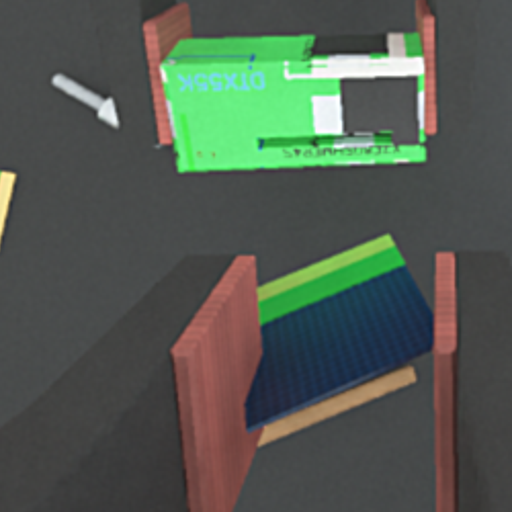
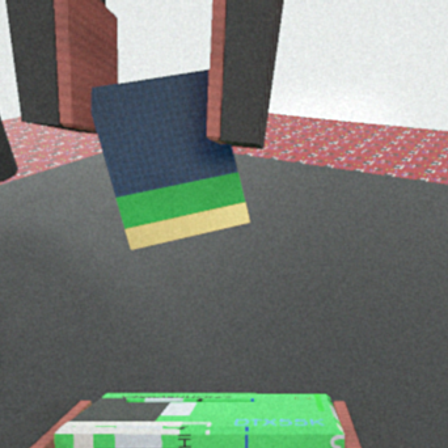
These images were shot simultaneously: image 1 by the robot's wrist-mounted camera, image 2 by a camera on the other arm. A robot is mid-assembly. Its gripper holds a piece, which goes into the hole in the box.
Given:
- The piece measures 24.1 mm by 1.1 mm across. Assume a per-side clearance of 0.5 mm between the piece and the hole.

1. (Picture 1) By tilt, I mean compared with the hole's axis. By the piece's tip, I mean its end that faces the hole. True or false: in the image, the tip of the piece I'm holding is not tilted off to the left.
False

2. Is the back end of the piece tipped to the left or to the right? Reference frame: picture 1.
right

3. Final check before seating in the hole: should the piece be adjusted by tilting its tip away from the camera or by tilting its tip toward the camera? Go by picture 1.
It should be adjusted by tilting its tip 10.1° toward the camera.

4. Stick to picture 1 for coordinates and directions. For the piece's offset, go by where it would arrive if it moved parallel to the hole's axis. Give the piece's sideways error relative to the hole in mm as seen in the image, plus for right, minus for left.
+1.3 mm

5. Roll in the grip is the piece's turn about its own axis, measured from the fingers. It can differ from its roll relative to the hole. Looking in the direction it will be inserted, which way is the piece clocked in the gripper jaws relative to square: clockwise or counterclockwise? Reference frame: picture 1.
Counterclockwise

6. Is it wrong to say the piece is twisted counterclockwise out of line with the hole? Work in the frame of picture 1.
No

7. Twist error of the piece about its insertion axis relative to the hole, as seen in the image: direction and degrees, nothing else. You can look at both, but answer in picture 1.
counterclockwise 14.5°

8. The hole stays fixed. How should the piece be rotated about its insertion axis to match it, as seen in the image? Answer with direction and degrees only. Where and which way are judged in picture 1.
clockwise 14.5 degrees

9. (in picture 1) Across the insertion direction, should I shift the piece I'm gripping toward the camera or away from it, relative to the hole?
I should shift it toward the camera.

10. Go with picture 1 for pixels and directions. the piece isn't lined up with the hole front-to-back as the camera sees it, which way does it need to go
forward, toward the camera
